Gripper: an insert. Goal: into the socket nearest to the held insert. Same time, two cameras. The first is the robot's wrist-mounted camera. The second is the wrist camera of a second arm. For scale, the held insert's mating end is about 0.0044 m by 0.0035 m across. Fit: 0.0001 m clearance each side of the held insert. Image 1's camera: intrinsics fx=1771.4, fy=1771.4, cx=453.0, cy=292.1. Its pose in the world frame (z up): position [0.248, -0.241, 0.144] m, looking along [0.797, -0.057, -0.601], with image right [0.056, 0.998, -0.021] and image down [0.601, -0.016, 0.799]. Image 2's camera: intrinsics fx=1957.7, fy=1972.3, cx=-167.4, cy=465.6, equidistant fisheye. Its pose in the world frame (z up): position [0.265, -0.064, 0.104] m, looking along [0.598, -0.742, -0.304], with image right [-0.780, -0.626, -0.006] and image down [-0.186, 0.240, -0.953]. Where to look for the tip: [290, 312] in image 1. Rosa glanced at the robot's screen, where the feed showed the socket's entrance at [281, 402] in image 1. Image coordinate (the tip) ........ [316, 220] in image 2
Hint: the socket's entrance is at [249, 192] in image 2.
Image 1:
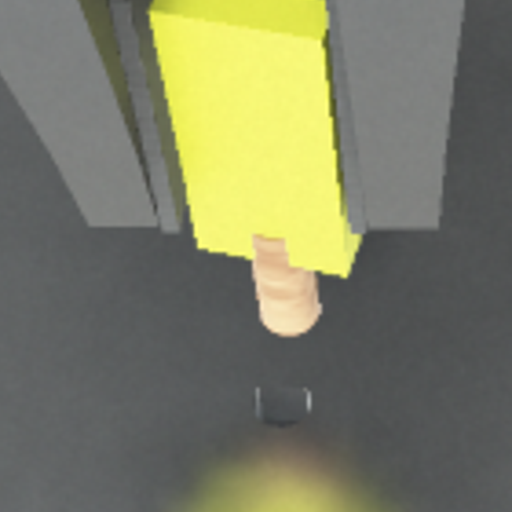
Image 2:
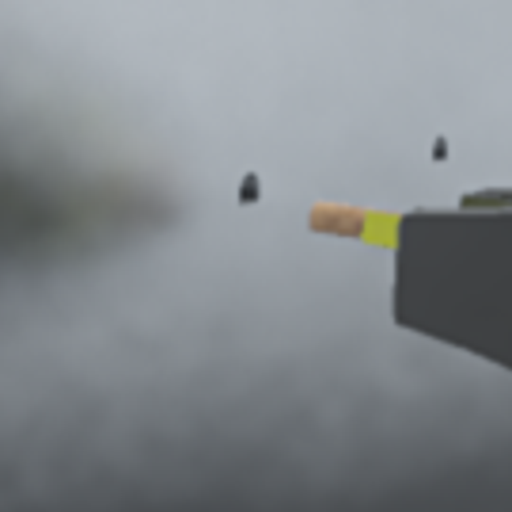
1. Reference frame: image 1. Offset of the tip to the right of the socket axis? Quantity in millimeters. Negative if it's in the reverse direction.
1.1
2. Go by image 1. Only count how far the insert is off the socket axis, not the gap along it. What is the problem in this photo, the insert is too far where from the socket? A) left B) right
B
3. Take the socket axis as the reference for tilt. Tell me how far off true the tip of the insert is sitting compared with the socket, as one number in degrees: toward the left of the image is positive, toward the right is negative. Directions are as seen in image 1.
-4°
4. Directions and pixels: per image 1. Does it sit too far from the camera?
Yes.
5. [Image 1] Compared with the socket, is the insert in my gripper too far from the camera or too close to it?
It's too far from the camera.
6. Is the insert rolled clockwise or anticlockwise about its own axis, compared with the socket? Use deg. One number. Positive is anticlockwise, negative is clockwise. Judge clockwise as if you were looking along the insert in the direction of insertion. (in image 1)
-13
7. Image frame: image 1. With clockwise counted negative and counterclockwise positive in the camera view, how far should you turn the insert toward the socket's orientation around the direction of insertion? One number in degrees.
+13°
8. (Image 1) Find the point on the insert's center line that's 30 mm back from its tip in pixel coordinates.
[246, 26]
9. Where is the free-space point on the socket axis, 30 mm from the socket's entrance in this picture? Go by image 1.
[266, 151]
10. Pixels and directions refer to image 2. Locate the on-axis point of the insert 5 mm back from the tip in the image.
[356, 227]
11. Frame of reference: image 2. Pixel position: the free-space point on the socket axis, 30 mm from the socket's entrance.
[484, 230]
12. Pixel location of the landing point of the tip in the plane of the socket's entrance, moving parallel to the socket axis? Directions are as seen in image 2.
[244, 209]
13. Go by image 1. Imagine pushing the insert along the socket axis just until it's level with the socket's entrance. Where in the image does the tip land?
[294, 383]
